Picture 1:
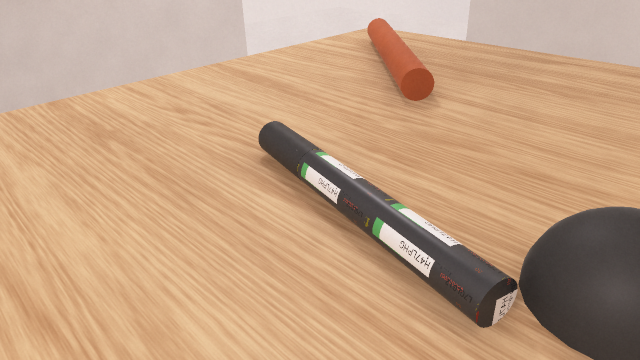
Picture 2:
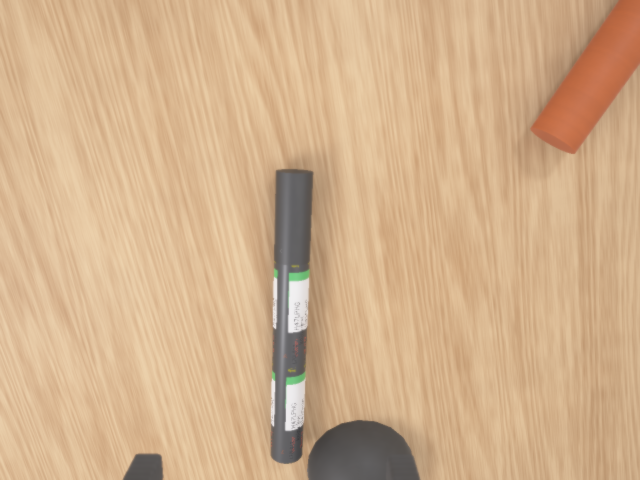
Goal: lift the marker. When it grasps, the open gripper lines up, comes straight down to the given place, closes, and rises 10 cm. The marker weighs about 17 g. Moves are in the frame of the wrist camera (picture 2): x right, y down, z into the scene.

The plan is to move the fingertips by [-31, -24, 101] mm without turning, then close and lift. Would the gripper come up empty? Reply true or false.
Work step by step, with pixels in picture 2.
Open fingertips: [164, 320] and [293, 321]
Their height above the table: 4 mm
Way in: a finger hits the marker at [293, 326].
Answer: true

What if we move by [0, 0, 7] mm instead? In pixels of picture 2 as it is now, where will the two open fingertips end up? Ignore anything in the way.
[170, 455] and [383, 455]

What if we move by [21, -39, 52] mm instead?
[262, 301] and [424, 302]

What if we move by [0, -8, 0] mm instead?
[163, 437] and [386, 437]

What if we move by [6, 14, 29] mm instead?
[209, 467] and [394, 468]

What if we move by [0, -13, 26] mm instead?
[188, 389] and [375, 390]
